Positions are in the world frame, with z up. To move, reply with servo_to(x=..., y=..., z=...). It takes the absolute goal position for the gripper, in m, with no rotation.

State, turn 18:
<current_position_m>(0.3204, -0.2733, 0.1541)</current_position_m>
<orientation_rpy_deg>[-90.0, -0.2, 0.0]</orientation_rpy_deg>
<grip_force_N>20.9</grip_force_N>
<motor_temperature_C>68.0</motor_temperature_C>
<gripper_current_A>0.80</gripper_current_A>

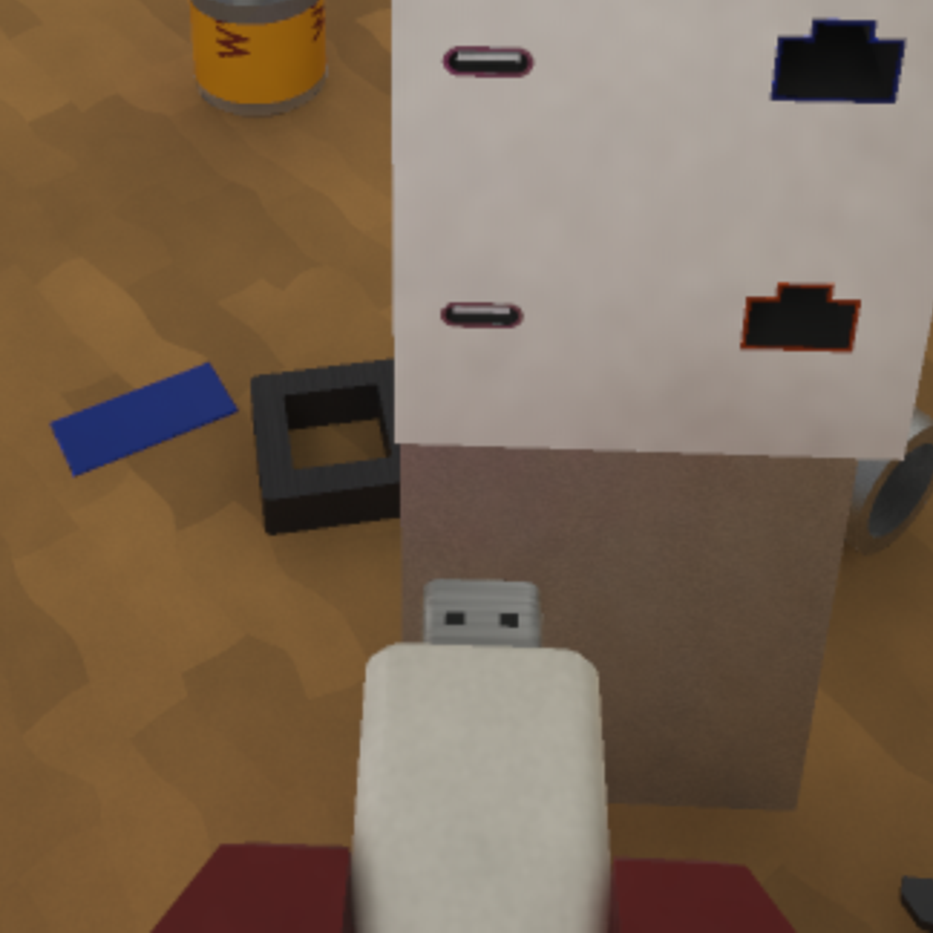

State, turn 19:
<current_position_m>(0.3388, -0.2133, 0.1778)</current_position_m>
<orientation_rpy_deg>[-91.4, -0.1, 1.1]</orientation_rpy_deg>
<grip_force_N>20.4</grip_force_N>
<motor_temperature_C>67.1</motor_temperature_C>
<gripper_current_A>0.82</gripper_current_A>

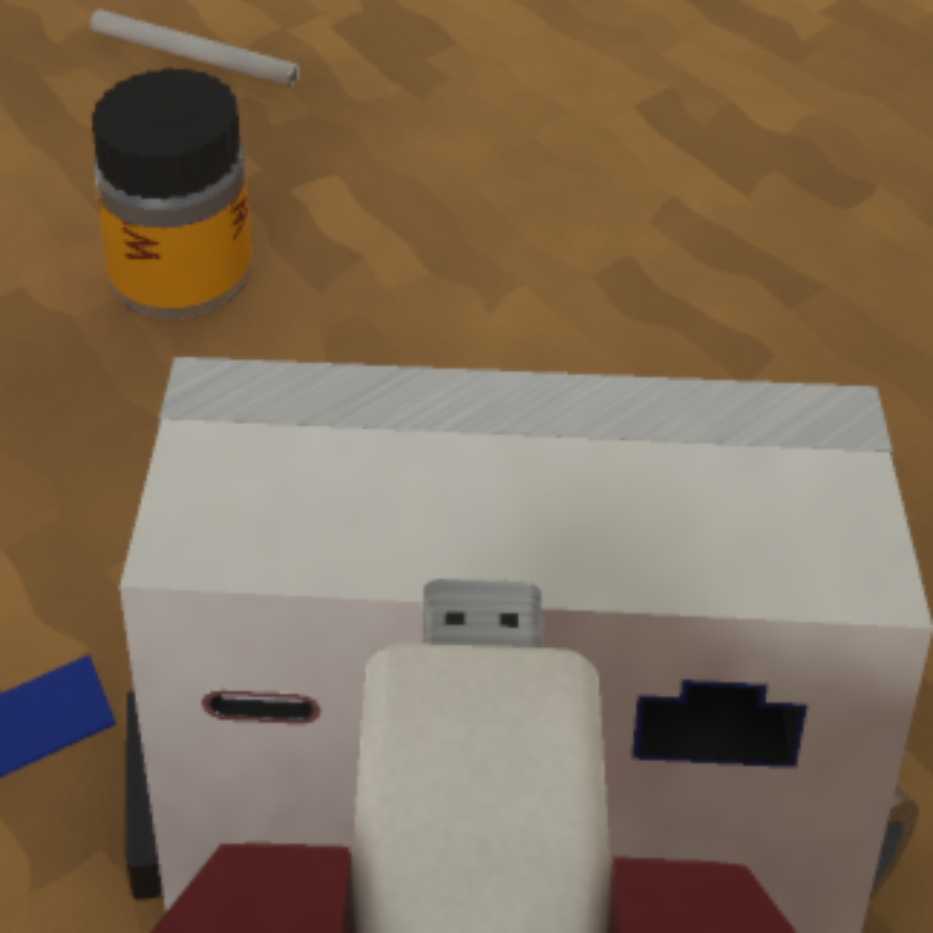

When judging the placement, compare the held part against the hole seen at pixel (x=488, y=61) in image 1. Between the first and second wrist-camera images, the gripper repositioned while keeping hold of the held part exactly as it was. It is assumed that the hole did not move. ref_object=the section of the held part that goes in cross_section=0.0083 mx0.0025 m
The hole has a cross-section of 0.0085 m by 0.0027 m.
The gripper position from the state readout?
(0.3388, -0.2133, 0.1778)

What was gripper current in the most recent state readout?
0.82 A

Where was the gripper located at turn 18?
(0.3204, -0.2733, 0.1541)
